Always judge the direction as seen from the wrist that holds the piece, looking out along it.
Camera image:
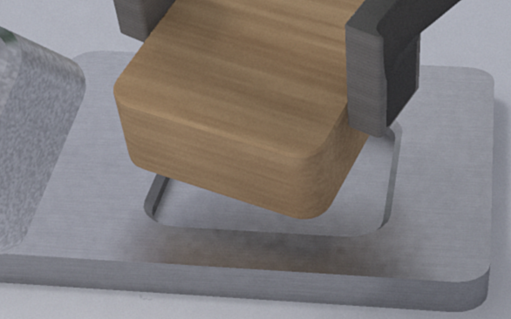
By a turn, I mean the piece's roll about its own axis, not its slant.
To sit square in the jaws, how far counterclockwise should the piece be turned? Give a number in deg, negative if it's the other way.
-7
